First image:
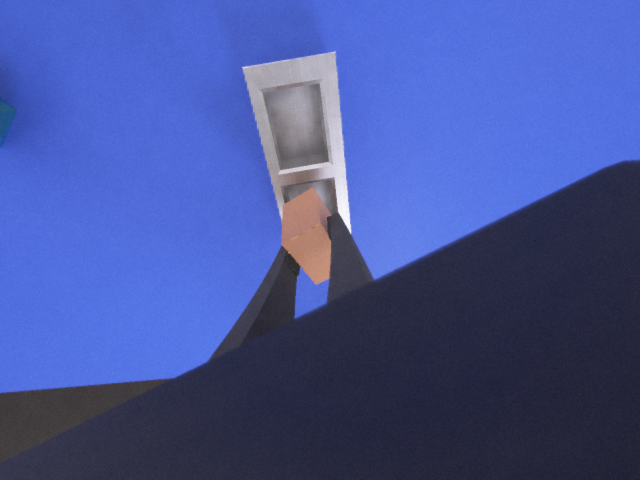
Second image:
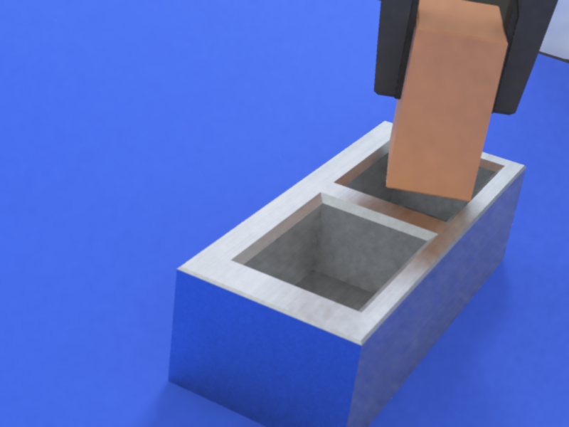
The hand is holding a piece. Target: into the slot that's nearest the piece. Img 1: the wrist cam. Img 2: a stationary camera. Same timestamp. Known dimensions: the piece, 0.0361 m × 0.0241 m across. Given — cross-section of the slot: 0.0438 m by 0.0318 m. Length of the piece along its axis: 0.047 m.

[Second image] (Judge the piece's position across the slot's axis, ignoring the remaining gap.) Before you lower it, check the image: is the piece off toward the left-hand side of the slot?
No
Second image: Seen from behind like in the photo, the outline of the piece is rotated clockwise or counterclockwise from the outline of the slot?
counterclockwise
